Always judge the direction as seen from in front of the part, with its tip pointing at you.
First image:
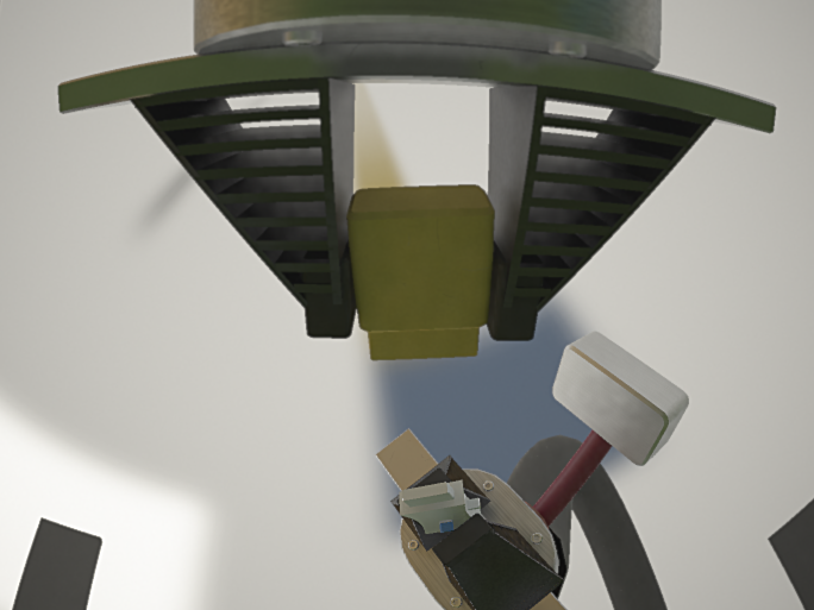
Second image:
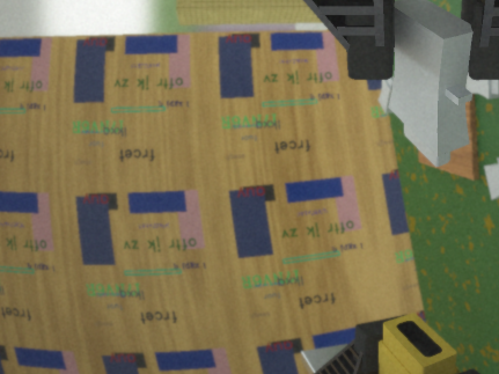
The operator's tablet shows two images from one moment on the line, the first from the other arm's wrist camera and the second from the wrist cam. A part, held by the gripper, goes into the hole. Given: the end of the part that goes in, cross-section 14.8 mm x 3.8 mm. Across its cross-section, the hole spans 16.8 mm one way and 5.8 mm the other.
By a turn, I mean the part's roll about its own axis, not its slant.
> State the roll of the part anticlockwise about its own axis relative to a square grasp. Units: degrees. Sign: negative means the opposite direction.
-31
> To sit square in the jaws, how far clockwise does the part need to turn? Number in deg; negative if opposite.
-31
